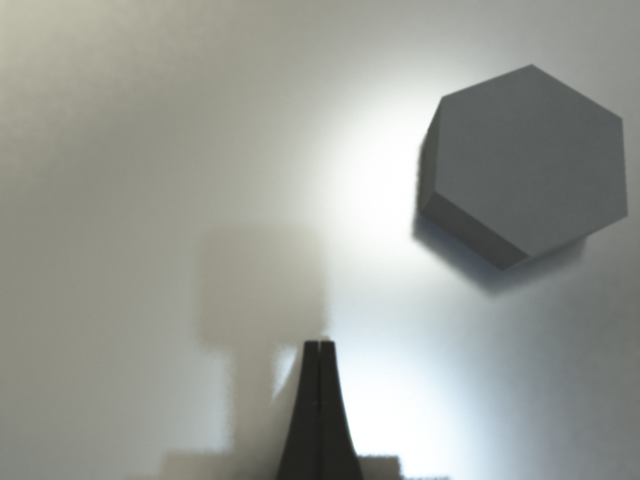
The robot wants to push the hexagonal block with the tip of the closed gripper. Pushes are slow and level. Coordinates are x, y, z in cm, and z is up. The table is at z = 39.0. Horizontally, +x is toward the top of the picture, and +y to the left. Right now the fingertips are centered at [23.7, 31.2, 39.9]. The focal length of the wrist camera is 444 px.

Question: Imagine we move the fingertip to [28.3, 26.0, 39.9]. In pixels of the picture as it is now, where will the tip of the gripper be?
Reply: [488, 195]

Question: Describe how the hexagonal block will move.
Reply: It slides along with almost no turn.
